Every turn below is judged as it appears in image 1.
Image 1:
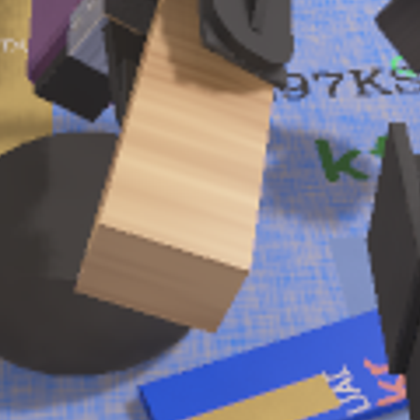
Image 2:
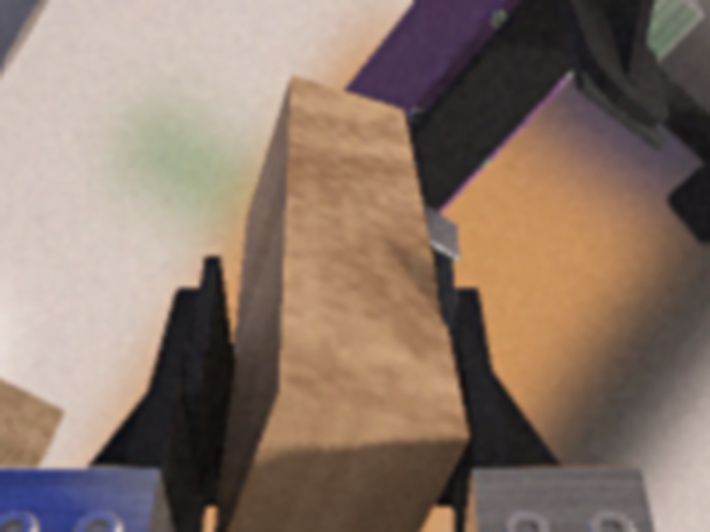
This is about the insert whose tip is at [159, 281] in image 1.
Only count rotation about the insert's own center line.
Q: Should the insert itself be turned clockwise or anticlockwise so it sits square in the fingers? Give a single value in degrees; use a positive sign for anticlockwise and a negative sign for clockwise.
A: -19
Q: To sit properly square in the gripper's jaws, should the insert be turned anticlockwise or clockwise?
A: clockwise
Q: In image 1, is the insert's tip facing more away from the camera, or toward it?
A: toward
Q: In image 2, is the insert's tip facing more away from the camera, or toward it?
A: away
